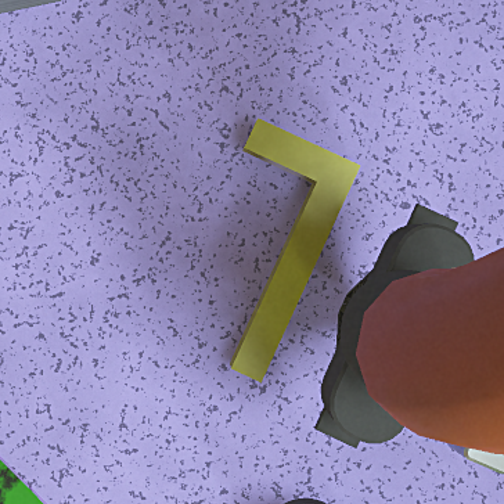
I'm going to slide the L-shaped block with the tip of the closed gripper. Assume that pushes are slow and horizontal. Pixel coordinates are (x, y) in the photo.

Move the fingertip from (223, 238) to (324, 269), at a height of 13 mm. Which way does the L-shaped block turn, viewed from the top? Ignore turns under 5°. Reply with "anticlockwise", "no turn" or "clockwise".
anticlockwise
